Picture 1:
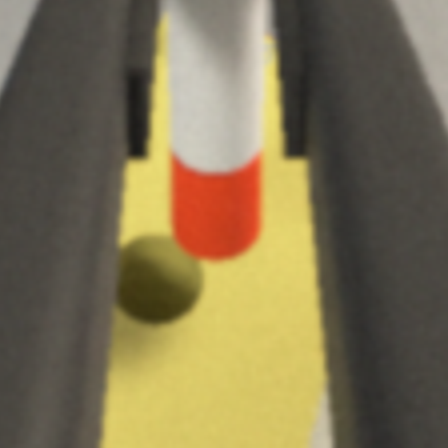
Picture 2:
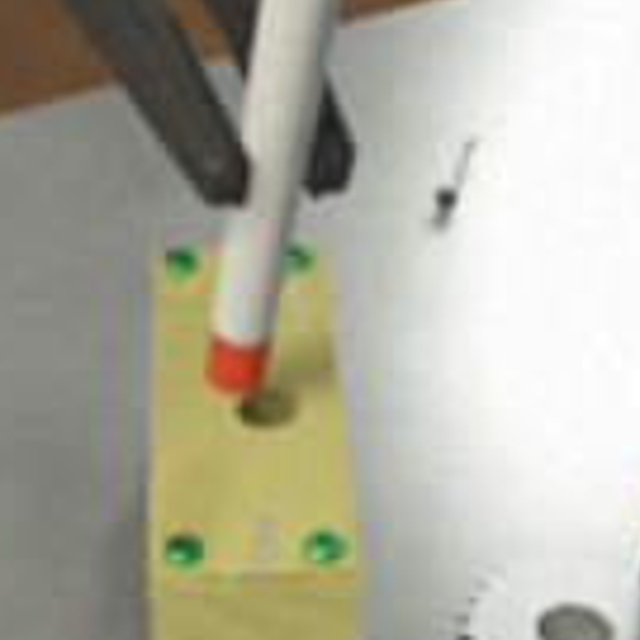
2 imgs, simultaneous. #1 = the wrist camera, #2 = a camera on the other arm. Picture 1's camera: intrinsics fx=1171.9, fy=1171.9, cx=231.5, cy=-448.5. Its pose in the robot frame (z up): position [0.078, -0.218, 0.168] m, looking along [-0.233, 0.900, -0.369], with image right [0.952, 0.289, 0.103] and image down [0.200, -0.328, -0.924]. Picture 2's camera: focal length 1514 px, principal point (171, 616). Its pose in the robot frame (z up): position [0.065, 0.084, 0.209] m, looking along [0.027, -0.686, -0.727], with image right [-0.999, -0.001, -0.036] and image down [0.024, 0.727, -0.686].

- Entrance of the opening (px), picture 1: (155, 277)
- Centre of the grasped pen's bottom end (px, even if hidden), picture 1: (216, 231)
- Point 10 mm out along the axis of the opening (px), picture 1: (162, 216)
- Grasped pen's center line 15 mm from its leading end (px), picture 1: (216, 119)
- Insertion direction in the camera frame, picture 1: [-0.10, 0.92, 0.37]
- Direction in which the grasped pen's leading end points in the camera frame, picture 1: [0.00, 0.97, 0.25]
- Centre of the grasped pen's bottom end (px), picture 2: (233, 379)
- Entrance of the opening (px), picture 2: (267, 409)
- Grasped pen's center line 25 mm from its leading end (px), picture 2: (254, 263)
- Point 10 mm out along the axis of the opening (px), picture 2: (268, 363)
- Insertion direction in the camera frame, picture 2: [0.04, 0.69, 0.73]
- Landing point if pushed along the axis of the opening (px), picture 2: (233, 417)
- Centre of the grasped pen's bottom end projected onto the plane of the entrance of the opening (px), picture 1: (209, 281)

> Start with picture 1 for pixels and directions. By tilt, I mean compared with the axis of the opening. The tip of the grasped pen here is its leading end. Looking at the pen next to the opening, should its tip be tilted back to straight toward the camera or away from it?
Its tip should be tilted back away from the camera.

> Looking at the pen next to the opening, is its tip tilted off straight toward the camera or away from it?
Its tip is tilted off toward the camera.

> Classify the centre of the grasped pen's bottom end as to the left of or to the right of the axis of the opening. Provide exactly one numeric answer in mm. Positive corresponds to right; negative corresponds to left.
6.2

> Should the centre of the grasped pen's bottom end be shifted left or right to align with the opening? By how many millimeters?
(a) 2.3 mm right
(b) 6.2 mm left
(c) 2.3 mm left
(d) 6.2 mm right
b

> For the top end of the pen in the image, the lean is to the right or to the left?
left

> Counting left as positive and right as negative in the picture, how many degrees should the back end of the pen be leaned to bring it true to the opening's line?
-6°

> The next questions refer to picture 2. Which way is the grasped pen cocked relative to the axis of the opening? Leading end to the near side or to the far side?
Far side

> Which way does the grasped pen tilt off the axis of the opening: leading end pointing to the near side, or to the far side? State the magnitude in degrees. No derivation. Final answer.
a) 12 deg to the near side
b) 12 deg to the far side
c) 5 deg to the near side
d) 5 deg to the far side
d
